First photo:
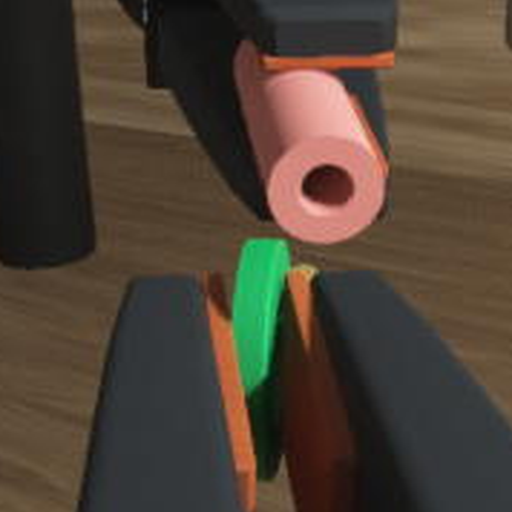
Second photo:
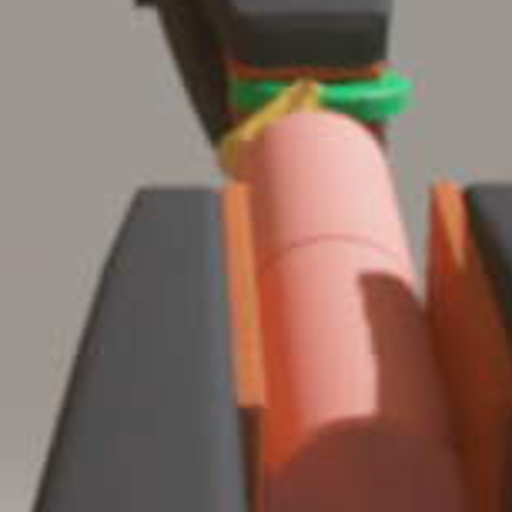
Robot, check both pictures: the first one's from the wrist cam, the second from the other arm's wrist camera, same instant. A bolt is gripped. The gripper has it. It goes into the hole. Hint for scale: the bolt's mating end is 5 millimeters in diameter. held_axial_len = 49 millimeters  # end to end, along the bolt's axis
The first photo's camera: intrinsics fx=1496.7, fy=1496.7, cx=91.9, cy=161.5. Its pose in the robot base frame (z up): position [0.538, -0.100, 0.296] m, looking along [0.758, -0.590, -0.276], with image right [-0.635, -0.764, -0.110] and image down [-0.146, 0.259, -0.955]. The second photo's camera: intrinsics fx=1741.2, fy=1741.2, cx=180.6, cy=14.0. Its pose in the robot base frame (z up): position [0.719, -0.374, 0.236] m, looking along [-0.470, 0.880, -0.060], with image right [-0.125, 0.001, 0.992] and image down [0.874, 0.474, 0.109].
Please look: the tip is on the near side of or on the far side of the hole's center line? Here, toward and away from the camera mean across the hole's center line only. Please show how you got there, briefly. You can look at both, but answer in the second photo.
The second photo: tip at [238, 159], hole at [309, 181]
The first photo: tip at [303, 285], hole at [326, 190]
Let g be the gap along the axis, d the offset away from the second photo's camera, and s the offset to the right in the second photo
s ≈ -6.4 mm
In the second photo it looks 3.3 mm out along the axis: 0.46 g - 0.89 d - 0.04 s = 3.3
In the first photo it looks -6.1 mm across the axis (right is positive): -0.89 d + 0.46 s = -6.1
Solving: g = 13.5 mm, d = 3.5 mm
Answer: Far side
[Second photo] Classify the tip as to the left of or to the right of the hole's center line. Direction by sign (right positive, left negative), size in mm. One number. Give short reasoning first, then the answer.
Tip at [238, 159], hole at [309, 181]
Gap along the axis ≈ 13.4 mm
Pushed straight in, it lands at [244, 223]
Its miss has a component of 70.2 px left
Scale that way ≈ 10.9 px/mm
Offset = 70.2 / 10.9 = 6.4 mm
Answer: -6.4
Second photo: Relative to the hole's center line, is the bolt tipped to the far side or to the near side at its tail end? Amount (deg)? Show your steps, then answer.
Tip at [238, 159]
30 mm back along its center line: [303, 103]
If it were straight, that would be at [228, 43]
The difference has a component of 61.2 px to the far side
At about 7.93 px/mm, that's 61.2 / 7.93 = 7.7 mm
Its tail end leans asin(7.7 / 30) = 15° that way, so its tip points to the near side
Answer: Far side, 15°
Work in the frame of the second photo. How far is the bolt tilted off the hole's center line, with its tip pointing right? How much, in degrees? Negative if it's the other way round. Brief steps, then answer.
Tip at [238, 159]
30 mm back along its center line: [303, 103]
If it were straight, that would be at [228, 43]
The difference has a component of 67.3 px right
At about 8.66 px/mm, that's 67.3 / 8.66 = 7.8 mm
Its tail end leans asin(7.8 / 30) = 15° that way, so its tip points left
Answer: -15
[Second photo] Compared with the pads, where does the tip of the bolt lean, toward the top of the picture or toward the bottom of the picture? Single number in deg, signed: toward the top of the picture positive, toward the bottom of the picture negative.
13
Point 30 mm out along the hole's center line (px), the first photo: [368, 306]
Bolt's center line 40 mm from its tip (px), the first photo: [260, 362]
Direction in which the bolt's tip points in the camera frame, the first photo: [0.23, -0.09, 0.97]
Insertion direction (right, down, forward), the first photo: [0.00, -0.38, 0.93]
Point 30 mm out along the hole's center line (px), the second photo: [288, 53]
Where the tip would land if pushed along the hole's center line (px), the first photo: [288, 235]
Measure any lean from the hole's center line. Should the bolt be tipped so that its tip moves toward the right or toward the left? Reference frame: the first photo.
Its tip should move toward the left.
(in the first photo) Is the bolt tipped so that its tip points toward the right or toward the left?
Its tip points toward the right.
